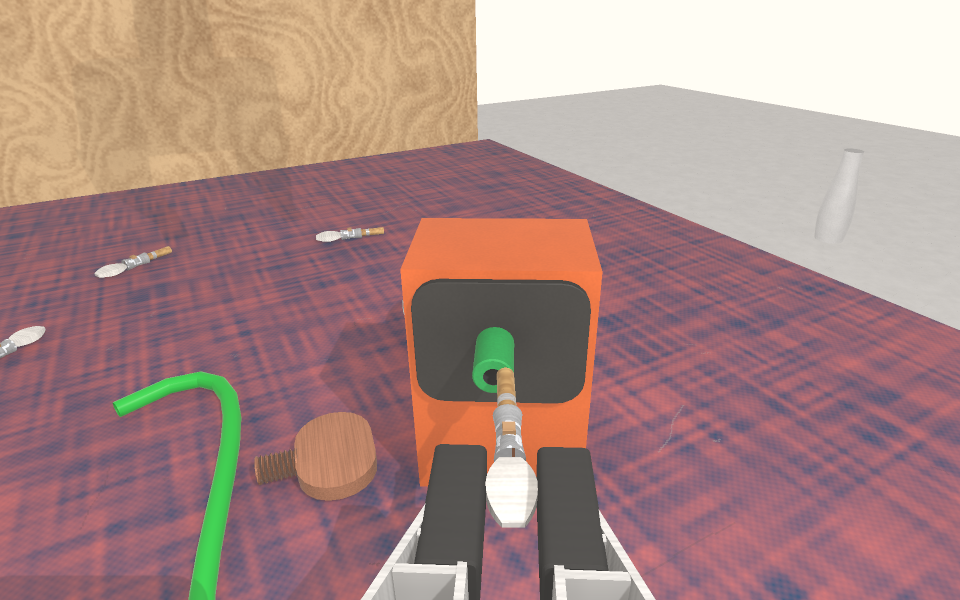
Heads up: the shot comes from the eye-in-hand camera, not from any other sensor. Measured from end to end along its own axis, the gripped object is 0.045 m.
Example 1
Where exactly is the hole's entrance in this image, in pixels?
(492, 377)
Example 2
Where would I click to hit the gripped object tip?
(505, 374)
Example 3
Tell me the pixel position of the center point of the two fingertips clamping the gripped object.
(511, 466)
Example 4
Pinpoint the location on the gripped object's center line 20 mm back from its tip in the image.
(508, 430)
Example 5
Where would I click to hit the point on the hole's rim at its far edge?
(492, 385)
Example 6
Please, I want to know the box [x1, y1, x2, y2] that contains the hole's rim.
[483, 369, 502, 385]
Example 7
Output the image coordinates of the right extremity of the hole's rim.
(502, 377)
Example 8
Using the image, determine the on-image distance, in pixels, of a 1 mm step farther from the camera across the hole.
3.1
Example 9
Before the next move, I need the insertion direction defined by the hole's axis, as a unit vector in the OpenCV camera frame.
[0.05, -0.47, 0.88]
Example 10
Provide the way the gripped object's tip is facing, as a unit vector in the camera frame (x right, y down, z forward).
[0.00, -0.53, 0.85]
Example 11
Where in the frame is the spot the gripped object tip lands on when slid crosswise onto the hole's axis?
(492, 379)
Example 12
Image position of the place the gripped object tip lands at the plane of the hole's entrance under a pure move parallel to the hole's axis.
(505, 371)
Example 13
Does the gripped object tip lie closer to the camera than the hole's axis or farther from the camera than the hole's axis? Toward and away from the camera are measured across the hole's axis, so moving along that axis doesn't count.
Closer
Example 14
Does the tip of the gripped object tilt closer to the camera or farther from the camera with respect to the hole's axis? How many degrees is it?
3 deg closer
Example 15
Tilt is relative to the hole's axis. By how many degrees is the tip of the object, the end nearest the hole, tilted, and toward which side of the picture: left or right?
3° to the left
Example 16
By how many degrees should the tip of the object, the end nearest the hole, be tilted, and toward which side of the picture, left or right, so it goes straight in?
3° to the right
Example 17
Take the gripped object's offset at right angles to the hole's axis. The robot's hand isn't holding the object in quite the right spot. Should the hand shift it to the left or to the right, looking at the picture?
It should shift it to the left.
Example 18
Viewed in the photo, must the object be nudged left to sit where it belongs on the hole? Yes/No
Yes
